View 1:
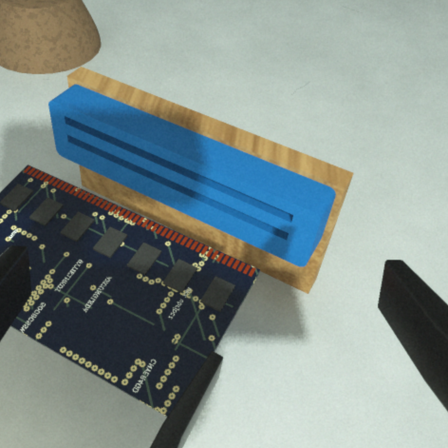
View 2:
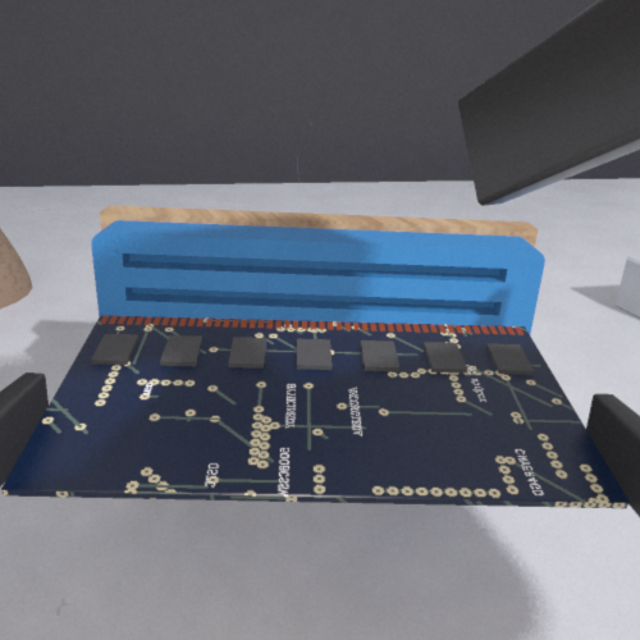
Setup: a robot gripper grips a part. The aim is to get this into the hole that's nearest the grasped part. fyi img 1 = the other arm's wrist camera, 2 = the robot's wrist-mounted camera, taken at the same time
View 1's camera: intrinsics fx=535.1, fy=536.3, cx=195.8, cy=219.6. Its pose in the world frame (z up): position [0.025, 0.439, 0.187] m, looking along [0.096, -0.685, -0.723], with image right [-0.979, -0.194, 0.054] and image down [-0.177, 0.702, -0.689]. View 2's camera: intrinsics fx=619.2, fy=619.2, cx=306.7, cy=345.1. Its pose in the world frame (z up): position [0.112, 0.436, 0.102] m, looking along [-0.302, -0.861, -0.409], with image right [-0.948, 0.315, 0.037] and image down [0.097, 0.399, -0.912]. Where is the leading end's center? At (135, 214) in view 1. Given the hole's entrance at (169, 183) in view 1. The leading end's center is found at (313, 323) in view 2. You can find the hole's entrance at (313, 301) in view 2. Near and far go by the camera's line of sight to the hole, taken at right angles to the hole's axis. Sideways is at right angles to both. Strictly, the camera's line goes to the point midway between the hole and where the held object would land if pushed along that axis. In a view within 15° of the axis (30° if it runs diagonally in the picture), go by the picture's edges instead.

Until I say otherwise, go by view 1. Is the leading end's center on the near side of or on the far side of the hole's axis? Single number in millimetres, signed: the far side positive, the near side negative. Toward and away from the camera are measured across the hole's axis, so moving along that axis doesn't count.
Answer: -2.6
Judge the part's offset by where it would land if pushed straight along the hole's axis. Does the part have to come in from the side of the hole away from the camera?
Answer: No
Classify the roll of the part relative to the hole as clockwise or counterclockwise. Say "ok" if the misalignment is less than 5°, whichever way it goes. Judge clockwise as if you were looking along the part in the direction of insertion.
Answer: ok
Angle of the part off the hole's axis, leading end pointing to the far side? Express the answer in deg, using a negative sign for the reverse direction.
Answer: -6
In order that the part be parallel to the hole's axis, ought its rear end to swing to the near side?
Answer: Yes
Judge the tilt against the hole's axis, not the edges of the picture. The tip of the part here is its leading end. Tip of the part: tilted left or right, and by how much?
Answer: Left by 5°
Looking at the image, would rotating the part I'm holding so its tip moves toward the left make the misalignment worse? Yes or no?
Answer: Yes
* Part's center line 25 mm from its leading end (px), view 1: (94, 265)
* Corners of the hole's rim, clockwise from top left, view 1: (68, 134), (287, 232), (285, 239), (69, 142)
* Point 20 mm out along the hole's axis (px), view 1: (140, 214)
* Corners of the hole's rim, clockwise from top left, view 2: (127, 287), (499, 302), (497, 315), (128, 300)
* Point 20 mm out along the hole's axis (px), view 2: (312, 329)
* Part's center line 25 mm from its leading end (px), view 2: (315, 385)
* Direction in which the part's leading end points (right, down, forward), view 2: [0.00, -0.53, 0.85]
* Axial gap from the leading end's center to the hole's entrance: 23.2 mm
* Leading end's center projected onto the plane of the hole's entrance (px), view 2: (314, 291)
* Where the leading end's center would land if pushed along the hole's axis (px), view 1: (169, 178)
